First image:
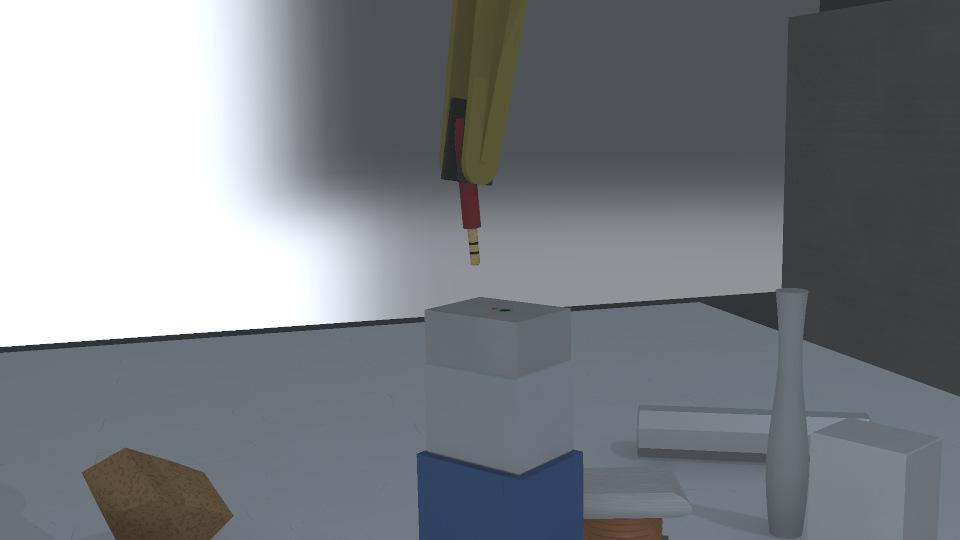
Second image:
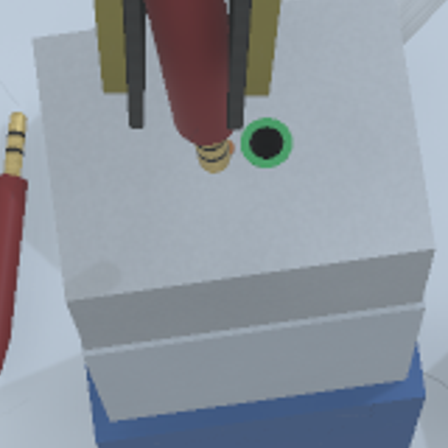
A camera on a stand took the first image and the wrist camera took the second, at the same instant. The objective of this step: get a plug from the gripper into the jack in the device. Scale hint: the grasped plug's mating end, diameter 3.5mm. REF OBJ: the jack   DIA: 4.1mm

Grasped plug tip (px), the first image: (475, 264)
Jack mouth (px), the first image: (504, 310)
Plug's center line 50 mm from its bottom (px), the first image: (462, 128)
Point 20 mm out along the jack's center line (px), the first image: (503, 257)
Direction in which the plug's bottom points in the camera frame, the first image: [0.09, 0.98, 0.19]
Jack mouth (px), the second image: (266, 143)
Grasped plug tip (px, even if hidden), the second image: (214, 158)
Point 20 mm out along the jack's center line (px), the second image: (264, 65)
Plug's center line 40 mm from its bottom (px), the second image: (185, 3)
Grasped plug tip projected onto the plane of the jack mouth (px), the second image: (220, 219)
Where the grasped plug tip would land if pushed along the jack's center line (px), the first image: (476, 312)
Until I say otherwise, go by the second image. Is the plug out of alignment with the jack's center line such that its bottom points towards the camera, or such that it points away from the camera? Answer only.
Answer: Away
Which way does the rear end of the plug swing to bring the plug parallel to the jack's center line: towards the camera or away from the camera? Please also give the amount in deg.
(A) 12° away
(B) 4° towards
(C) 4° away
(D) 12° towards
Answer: C
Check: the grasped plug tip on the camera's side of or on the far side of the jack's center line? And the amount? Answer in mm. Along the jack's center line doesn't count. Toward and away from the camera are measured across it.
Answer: Camera's side, 9.0 mm
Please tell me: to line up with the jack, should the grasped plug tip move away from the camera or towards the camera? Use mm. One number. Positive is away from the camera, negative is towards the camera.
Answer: 9.0
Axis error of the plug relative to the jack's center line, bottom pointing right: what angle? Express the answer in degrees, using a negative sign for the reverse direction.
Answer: 1
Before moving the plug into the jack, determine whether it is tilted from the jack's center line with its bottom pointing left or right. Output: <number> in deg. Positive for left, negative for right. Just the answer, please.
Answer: -1
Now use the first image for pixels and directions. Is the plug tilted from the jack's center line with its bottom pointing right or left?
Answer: Right
